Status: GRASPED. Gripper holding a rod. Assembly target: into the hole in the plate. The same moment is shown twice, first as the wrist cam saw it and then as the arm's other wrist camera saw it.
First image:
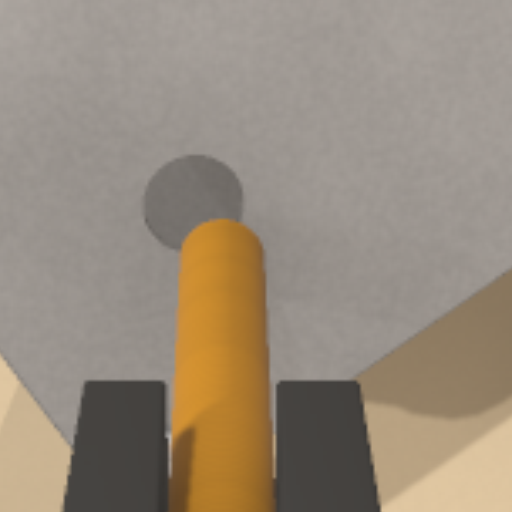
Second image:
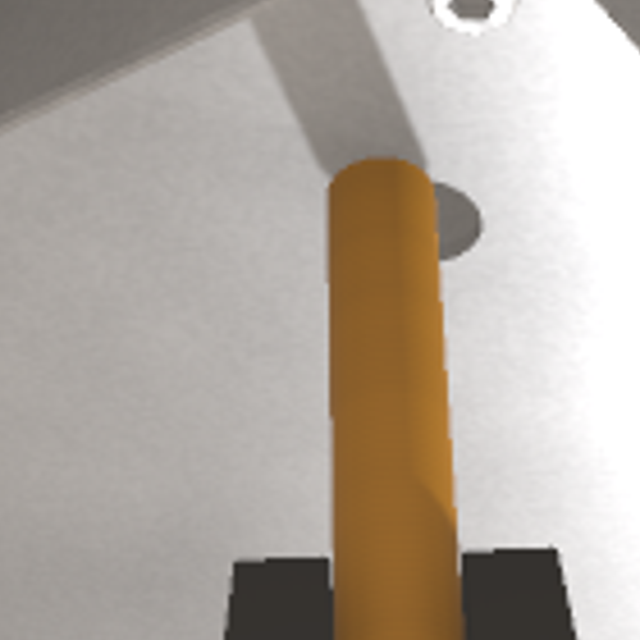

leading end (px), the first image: (222, 258)
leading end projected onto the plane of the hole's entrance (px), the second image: (382, 178)
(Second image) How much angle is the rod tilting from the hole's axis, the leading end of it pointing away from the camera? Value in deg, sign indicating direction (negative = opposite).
4.5
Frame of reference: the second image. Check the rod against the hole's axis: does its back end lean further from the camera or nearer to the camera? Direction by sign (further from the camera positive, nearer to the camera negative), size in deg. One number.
-4.5
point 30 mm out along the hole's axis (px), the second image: (385, 608)
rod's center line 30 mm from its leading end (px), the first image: (221, 473)
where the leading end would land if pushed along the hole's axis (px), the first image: (220, 250)
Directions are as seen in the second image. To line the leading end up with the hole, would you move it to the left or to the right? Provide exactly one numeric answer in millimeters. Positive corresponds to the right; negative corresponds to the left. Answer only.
2.6
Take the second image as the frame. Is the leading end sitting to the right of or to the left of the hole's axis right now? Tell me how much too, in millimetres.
left, 2.6 mm
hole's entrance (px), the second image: (417, 221)
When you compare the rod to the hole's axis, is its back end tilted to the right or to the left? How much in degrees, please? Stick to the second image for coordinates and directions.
right, 5.7 deg
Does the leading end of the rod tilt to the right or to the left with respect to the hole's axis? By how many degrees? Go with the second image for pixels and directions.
left, 5.7 deg
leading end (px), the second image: (380, 196)
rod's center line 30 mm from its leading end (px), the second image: (396, 568)
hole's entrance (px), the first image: (193, 204)
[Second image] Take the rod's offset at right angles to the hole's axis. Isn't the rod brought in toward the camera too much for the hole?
Yes
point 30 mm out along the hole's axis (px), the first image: (232, 374)
